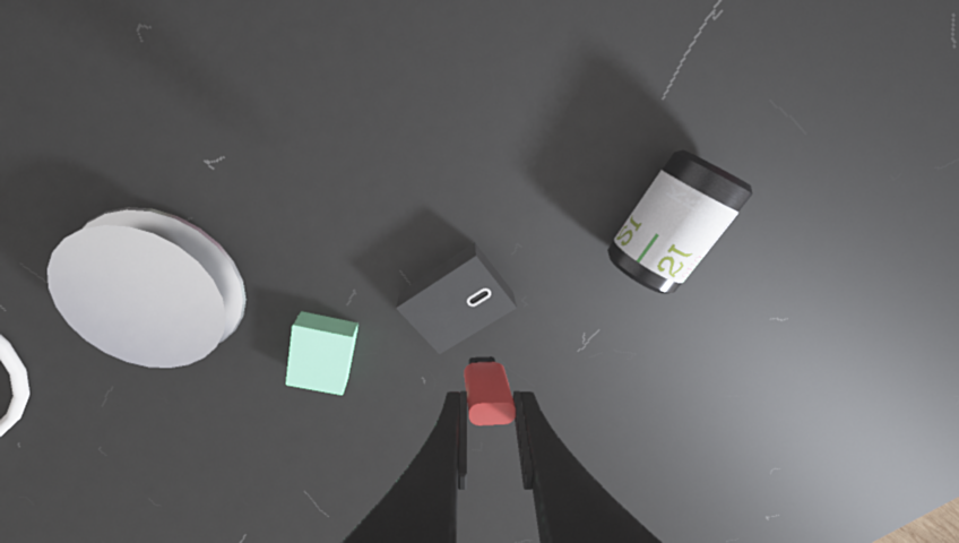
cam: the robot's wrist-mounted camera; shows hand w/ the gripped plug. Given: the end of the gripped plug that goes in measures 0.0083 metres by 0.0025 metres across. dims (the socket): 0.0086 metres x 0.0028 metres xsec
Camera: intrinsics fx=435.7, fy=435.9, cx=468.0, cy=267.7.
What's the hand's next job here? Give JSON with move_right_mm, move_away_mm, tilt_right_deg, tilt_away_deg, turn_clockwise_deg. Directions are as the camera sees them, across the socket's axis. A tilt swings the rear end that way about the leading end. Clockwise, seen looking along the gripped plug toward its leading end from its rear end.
{"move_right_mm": 1.0, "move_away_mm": -0.2, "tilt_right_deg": -3, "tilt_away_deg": 11, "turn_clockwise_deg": -35}
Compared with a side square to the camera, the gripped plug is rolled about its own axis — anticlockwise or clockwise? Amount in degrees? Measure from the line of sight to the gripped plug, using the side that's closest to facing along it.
Clockwise, 10°
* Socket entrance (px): x=479, y=297
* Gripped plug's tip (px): x=481, y=360
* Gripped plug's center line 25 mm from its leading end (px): x=491, y=406
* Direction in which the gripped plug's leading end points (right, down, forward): [-0.07, -0.28, 0.96]
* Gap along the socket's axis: 37.7 mm
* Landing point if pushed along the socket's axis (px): x=476, y=298
